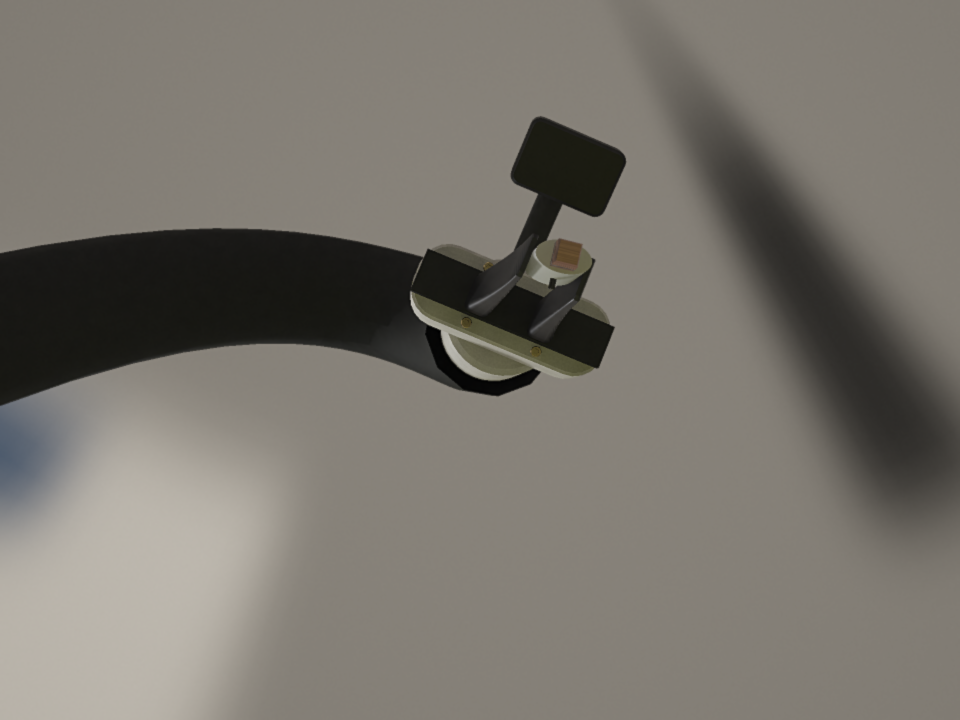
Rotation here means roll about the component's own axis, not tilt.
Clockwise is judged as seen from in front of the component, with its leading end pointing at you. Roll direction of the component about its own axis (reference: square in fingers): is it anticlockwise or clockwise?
Anticlockwise
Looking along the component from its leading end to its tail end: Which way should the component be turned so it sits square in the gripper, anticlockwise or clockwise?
Clockwise
